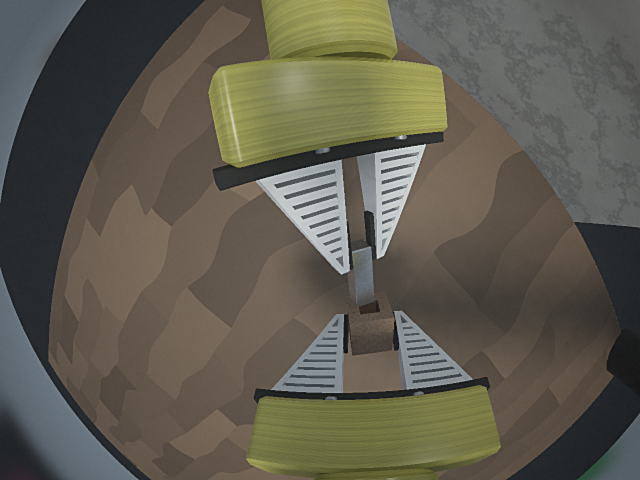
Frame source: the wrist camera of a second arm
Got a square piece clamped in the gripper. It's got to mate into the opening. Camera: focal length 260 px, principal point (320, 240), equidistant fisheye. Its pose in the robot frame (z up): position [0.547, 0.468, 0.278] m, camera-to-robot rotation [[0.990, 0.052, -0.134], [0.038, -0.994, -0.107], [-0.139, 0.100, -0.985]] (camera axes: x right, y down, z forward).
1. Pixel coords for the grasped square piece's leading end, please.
(362, 299)
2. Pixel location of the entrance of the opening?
(368, 306)
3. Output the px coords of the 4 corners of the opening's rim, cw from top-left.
(357, 301), (377, 299), (380, 311), (360, 314)
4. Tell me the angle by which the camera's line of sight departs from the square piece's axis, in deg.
50
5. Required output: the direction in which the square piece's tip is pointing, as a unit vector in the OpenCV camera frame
[0.15, 0.89, 0.43]
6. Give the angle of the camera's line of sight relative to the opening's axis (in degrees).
50
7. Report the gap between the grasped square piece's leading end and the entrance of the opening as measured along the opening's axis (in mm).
2
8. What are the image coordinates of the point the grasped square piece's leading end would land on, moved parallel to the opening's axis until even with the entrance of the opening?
(362, 302)
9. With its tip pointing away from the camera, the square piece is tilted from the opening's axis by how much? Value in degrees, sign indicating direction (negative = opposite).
+2
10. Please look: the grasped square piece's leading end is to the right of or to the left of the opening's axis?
left
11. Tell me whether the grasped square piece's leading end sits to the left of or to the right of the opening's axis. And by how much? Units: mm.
3 mm left
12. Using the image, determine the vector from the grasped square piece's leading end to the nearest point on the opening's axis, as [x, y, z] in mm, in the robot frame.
[3.4, -0.8, 3.5]
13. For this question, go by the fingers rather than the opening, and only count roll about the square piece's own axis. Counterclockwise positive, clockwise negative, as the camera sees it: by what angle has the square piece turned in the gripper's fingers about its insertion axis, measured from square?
-12°
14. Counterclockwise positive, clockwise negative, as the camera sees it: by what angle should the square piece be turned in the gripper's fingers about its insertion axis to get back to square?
12°
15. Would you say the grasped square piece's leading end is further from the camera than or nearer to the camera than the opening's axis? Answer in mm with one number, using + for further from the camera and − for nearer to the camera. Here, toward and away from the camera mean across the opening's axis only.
+4
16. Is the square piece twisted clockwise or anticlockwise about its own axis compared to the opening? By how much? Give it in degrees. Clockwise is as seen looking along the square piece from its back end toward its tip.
15 degrees anticlockwise
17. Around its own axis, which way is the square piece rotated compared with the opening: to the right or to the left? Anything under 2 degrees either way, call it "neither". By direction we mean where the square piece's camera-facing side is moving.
right
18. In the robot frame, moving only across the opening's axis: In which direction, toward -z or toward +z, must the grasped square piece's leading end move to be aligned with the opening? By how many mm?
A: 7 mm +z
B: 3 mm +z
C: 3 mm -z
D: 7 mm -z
B
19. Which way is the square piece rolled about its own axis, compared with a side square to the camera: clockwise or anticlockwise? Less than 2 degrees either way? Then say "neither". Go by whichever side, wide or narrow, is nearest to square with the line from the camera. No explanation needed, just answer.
anticlockwise
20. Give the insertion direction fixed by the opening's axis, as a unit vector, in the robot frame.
[0.11, -0.94, -0.33]
